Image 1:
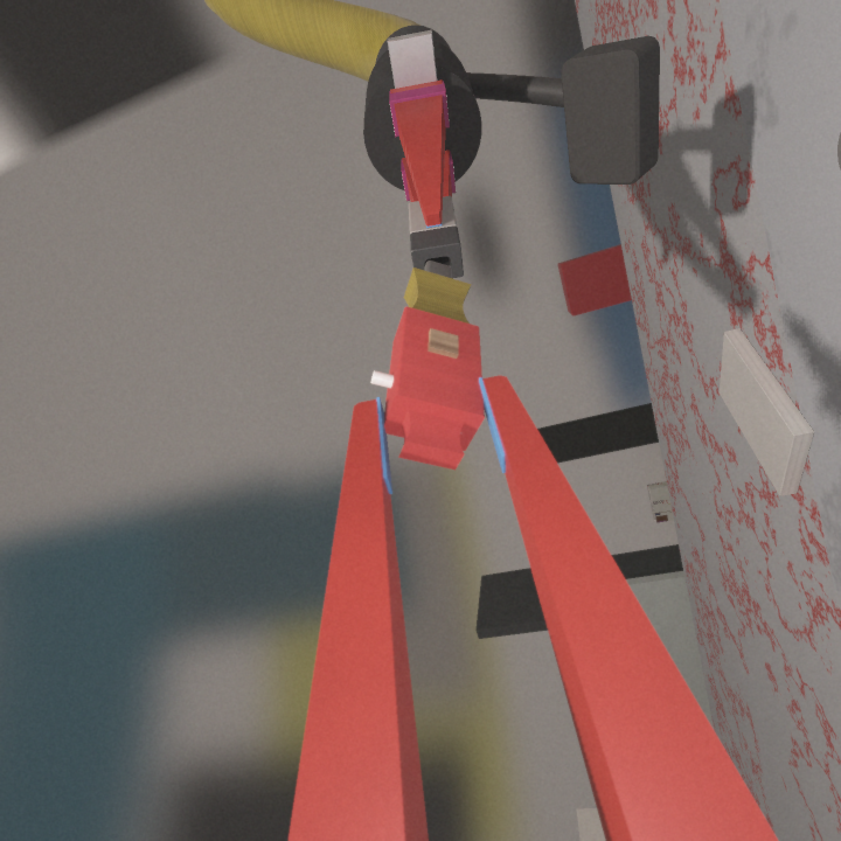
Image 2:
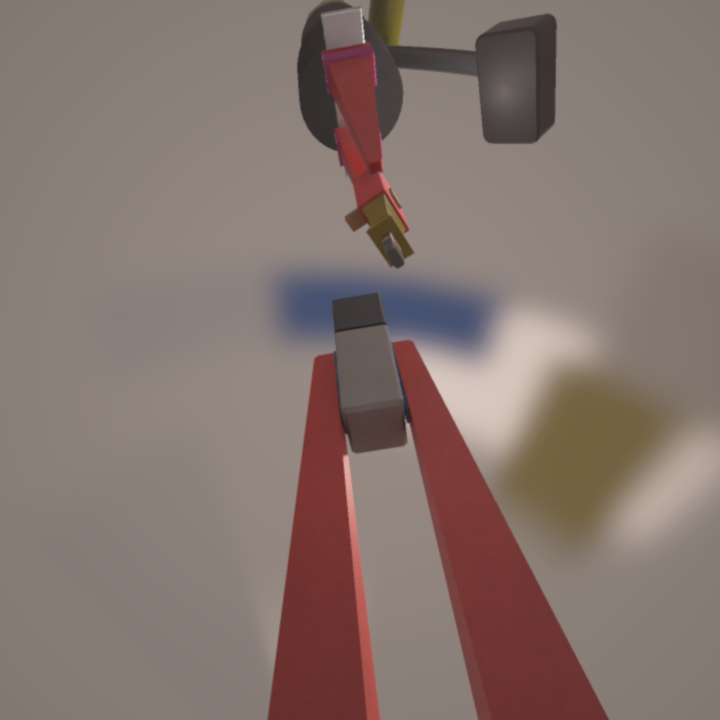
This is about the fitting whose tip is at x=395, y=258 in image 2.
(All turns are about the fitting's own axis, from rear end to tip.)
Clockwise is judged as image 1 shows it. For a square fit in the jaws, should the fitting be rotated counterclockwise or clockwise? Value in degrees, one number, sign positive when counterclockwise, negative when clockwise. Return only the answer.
+25.4

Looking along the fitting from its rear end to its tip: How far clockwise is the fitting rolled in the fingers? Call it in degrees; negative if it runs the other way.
+25.4

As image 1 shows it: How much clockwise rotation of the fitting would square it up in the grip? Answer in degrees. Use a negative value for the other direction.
-25.4
